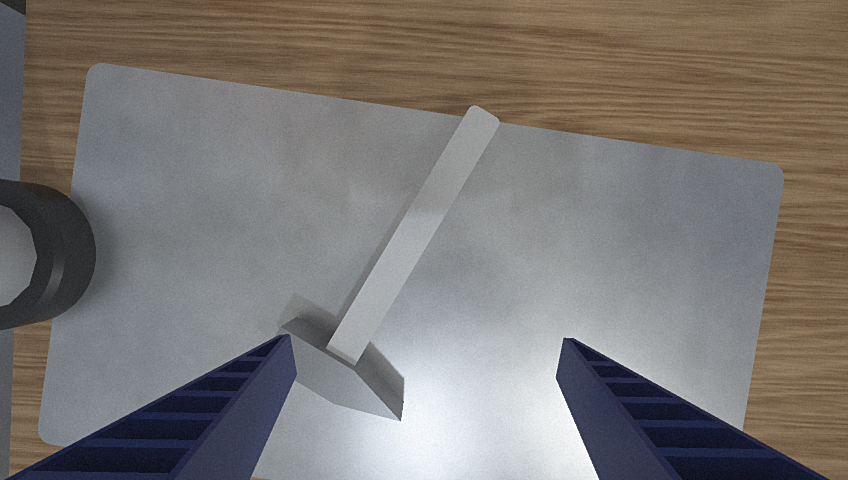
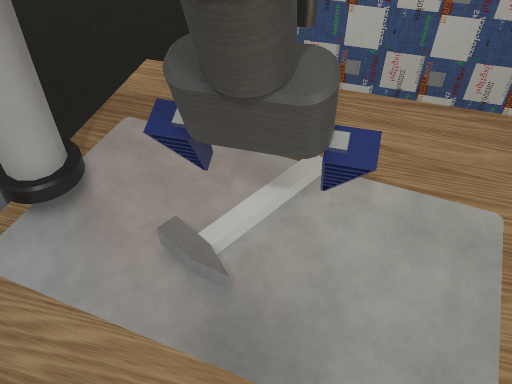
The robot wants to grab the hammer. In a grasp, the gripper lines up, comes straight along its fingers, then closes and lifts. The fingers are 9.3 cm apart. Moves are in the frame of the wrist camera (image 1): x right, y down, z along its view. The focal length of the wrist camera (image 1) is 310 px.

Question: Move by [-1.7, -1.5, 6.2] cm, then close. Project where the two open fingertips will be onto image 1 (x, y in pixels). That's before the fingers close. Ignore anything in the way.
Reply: [309, 285] and [478, 287]

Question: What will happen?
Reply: The fingers miss it, and close on air.
